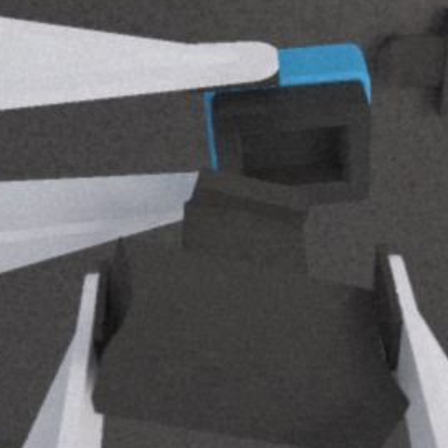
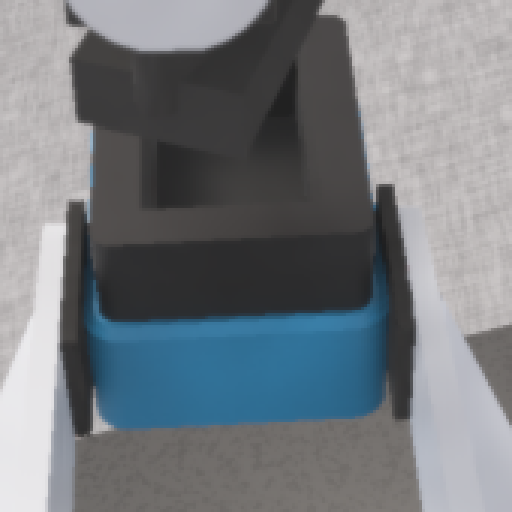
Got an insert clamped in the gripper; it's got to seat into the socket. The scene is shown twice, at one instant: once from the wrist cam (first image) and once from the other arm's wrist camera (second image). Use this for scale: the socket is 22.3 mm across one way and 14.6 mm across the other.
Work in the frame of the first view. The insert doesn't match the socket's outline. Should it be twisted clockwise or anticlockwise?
anticlockwise
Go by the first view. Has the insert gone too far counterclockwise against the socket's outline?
No
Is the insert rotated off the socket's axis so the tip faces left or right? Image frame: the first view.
Right
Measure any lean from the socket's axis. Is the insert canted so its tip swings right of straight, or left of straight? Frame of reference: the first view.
Right
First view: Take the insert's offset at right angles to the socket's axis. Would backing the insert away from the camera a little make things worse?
No
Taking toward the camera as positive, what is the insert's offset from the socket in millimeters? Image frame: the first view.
2.0 mm
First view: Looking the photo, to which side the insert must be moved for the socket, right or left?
Right
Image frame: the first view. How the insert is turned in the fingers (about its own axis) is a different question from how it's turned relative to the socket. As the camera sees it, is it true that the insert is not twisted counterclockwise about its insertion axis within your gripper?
Yes
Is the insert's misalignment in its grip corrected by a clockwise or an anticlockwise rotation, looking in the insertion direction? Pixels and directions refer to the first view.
Anticlockwise
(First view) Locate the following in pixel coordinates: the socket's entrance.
(294, 160)
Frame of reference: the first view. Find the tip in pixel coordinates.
(243, 190)
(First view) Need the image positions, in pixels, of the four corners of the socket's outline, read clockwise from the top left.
(239, 137), (345, 127), (345, 183), (245, 192)
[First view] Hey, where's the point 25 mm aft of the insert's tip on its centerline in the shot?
(246, 272)
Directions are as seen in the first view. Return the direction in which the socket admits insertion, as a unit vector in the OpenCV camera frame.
[-0.07, -0.68, 0.73]
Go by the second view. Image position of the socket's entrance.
(226, 121)
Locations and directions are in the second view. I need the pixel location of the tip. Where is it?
(208, 106)
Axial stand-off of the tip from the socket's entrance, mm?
10.8 mm
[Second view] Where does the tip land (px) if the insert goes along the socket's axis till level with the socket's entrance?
(214, 200)
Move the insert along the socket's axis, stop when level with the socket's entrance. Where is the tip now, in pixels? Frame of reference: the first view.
(241, 159)
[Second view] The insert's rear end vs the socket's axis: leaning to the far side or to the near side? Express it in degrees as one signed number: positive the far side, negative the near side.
-2
